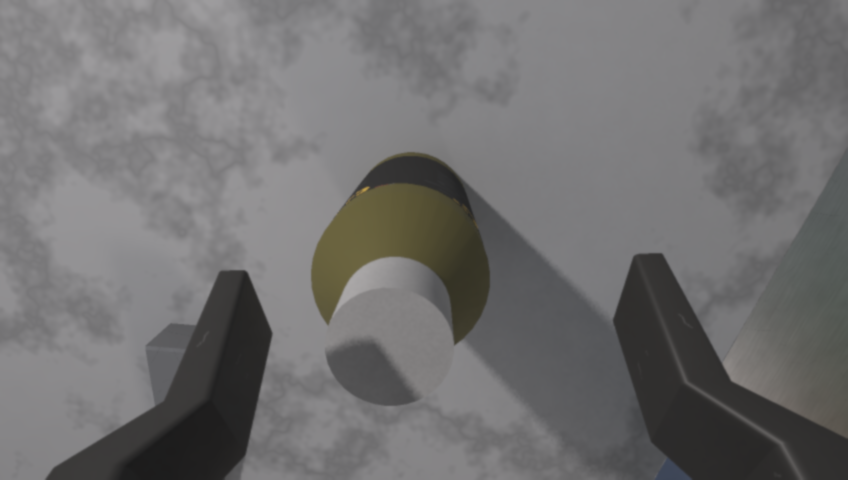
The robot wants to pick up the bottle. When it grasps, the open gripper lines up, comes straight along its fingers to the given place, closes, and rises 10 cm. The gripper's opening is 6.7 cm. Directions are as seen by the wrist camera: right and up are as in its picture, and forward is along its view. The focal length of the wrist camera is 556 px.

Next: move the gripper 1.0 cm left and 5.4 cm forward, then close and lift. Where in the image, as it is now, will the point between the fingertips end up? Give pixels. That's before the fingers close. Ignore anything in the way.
(398, 278)

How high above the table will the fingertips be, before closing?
10.8 cm

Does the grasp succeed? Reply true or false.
true

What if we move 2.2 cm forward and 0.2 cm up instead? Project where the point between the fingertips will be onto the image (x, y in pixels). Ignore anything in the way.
(437, 276)

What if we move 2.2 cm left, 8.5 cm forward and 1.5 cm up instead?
(367, 227)

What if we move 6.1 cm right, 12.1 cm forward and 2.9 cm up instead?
(583, 194)

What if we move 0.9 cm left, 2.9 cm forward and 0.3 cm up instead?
(397, 273)
